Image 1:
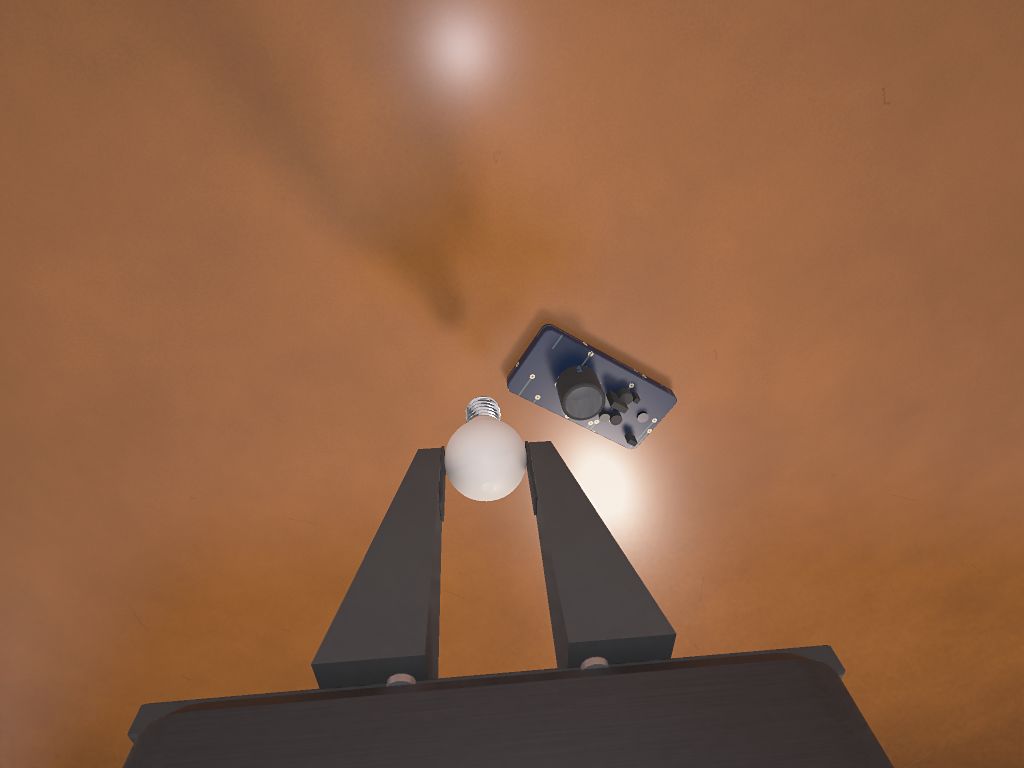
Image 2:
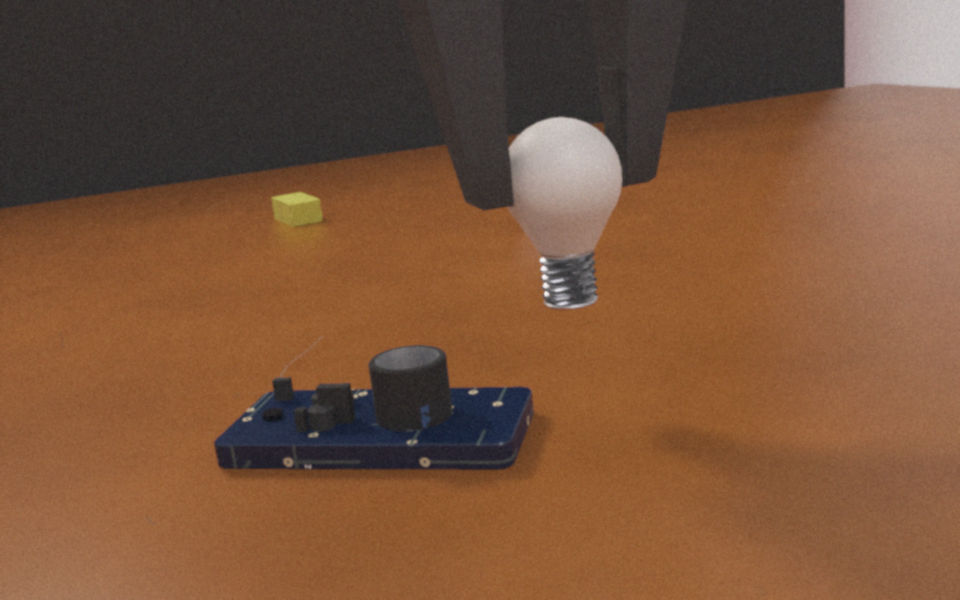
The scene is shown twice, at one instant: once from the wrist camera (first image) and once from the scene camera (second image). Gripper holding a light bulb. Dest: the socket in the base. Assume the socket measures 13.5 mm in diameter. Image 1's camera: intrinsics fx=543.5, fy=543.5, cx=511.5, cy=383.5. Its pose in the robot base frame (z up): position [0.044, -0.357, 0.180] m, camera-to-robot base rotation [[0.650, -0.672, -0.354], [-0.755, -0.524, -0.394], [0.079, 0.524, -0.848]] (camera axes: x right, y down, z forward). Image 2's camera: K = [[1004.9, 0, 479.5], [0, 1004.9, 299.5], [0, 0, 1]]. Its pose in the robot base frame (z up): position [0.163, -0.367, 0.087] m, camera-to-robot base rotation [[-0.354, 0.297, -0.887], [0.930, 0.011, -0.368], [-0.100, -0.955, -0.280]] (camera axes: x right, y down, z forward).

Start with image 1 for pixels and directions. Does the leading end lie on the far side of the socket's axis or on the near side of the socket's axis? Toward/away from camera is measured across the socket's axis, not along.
Near side
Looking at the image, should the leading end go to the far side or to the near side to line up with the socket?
Far side
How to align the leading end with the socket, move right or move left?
Right
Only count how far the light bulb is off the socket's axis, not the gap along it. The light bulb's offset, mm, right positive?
-35.5 mm
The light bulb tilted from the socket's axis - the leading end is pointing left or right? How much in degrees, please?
0°
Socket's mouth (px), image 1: [583, 402]
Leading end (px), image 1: [482, 409]
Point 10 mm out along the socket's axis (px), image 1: [589, 418]
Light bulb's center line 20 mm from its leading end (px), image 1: [484, 445]
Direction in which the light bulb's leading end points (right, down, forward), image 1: [-0.08, -0.52, 0.85]
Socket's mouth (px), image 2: [407, 357]
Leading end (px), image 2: [570, 302]
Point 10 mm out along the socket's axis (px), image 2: [401, 311]
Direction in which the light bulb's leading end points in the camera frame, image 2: [0.10, 0.95, 0.28]
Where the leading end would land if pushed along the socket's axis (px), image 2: [572, 326]
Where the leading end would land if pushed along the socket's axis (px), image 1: [482, 400]
